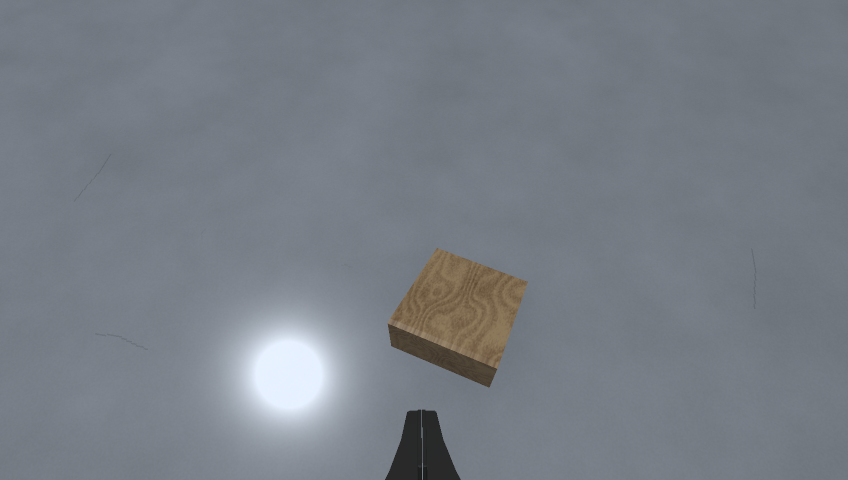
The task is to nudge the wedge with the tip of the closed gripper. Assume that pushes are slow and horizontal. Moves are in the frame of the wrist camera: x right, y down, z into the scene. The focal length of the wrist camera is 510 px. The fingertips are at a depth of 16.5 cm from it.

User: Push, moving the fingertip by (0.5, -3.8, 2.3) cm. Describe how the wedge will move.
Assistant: It slides, and turns clockwise by about 25° (seen from above).

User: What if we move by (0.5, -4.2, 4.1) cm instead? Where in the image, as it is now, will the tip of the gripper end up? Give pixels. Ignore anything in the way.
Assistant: (434, 277)
